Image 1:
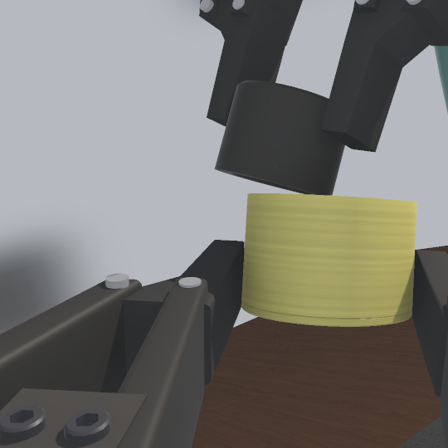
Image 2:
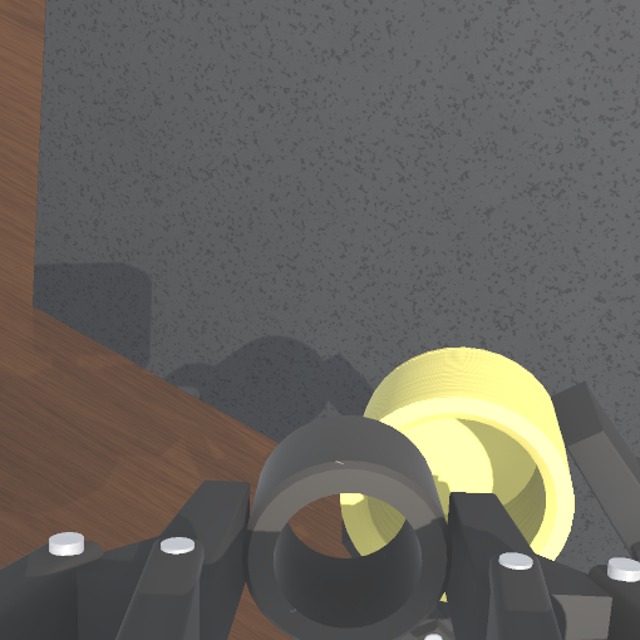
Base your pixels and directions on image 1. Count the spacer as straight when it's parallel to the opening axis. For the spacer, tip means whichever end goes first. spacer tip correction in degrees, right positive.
11
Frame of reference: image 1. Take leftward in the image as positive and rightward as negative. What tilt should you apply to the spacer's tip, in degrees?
-11°
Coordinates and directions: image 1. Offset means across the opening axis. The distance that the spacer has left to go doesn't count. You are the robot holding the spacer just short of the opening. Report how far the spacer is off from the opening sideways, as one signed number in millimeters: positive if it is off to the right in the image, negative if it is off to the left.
-17.3 mm
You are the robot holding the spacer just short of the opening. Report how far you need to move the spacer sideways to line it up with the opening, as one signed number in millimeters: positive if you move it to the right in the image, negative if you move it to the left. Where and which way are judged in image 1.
+17.3 mm
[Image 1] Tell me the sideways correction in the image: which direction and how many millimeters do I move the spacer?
Right, 17.3 mm
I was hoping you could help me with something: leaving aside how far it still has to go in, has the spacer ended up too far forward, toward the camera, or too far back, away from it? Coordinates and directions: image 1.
back
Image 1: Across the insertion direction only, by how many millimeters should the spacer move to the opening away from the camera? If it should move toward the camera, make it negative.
-13.0 mm
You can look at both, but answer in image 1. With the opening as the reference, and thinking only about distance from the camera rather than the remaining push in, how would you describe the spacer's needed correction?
Closer to the camera
